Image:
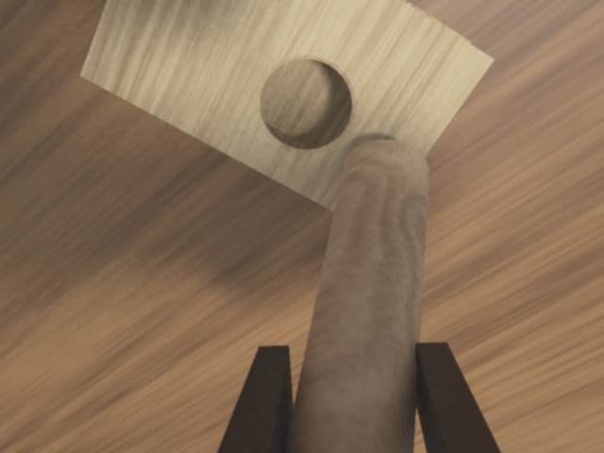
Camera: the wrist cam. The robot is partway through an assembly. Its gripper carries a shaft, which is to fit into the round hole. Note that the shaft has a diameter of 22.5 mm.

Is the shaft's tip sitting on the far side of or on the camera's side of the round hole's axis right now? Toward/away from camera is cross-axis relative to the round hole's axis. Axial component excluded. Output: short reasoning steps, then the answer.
Leading end at [385, 172], round hole at [305, 107]
Gap along the axis ≈ 5.7 mm
Pushed straight in, it lands at [384, 165]
Its miss has a component of 62.9 px away from the camera
Scale that way ≈ 3.59 px/mm
Offset = 62.9 / 3.59 = 17.5 mm
Final answer: Far side

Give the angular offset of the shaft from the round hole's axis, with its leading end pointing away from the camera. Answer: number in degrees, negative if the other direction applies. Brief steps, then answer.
Leading end at [385, 172]
50 mm back along its center line: [364, 336]
If it were straight, that would be at [407, 275]
The difference has a component of 70.7 px away from the camera
At about 4.21 px/mm, that's 70.7 / 4.21 = 16.8 mm
Its tail end leans asin(16.8 / 50) = 20° that way, so its leading end points towards the camera
Final answer: -20

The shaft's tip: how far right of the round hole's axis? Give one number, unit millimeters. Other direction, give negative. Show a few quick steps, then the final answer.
Leading end at [385, 172], round hole at [305, 107]
Gap along the axis ≈ 5.7 mm
Pushed straight in, it lands at [384, 165]
Its miss has a component of 75.4 px right
Scale that way ≈ 3.75 px/mm
Offset = 75.4 / 3.75 = 20.1 mm
Final answer: 20.1

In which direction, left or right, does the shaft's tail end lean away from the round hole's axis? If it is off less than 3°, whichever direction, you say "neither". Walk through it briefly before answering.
Leading end at [385, 172]
50 mm back along its center line: [364, 336]
If it were straight, that would be at [407, 275]
The difference has a component of 43.1 px left
At about 5.19 px/mm, that's 43.1 / 5.19 = 8.3 mm
Its tail end leans asin(8.3 / 50) = 10° that way, so its leading end points right
Final answer: Left

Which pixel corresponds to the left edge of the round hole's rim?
[259, 110]

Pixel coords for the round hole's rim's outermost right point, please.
[352, 103]

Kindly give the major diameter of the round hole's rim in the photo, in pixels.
93 px

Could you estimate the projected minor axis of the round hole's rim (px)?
91 px

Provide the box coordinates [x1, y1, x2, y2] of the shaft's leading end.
[343, 139, 429, 202]

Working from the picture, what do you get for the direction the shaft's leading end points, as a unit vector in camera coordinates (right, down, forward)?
[0.19, -0.74, 0.65]

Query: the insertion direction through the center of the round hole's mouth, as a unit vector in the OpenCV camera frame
[0.05, -0.46, 0.88]
